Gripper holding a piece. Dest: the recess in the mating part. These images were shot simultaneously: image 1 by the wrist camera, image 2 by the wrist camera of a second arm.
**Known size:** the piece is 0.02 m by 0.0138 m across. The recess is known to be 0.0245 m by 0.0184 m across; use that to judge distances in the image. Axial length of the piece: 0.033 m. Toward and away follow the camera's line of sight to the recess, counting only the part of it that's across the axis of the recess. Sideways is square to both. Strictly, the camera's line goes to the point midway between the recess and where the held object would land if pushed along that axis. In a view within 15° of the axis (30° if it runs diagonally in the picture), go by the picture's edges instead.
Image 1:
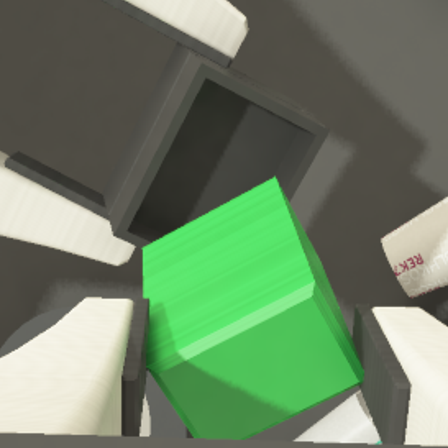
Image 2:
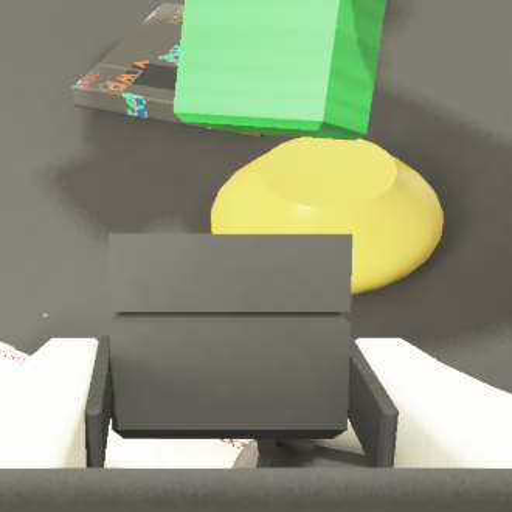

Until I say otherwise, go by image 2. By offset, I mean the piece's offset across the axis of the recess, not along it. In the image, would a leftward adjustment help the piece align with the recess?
Yes
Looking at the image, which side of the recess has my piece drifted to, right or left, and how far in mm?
Right, 5.3 mm
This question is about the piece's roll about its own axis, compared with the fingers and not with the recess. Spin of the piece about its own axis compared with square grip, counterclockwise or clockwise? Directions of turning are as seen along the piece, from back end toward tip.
Counterclockwise
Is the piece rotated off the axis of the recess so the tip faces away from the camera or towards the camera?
Away
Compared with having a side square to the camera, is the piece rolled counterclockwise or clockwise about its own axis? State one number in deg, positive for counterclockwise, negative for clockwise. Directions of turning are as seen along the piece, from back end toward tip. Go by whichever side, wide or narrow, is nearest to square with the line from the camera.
-27
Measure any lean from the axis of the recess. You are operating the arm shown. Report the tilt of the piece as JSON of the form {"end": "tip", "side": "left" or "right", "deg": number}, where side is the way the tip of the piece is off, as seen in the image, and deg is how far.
{"end": "tip", "side": "left", "deg": 6}
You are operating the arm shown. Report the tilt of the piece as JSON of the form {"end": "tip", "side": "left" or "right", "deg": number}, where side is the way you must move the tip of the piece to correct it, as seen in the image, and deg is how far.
{"end": "tip", "side": "right", "deg": 6}
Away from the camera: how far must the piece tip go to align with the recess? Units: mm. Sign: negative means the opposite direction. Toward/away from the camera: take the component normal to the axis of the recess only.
-2.6
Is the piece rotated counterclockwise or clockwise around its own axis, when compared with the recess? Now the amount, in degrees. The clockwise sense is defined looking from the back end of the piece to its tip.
33° clockwise
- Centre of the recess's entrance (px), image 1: (221, 183)
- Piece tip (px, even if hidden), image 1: (231, 251)
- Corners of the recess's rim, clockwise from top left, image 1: (205, 77), (316, 135), (234, 280), (126, 231)
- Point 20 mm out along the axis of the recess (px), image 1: (249, 226)
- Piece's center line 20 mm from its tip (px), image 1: (246, 320)
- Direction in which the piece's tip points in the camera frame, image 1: [-0.04, -0.49, 0.87]
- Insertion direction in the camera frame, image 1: [-0.14, -0.42, 0.90]
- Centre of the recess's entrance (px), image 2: (224, 233)
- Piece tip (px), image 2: (269, 131)
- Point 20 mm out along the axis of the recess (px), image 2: (226, 66)
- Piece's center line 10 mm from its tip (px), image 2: (280, 47)
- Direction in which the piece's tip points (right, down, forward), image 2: [-0.11, 0.98, 0.19]
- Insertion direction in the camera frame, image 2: [0.00, 0.99, 0.14]
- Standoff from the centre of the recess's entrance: 12.6 mm
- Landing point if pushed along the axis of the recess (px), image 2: (267, 233)
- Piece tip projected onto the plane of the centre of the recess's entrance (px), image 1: (215, 222)
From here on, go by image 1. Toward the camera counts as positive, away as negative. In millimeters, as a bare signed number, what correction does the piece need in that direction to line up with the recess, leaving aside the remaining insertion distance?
4.7
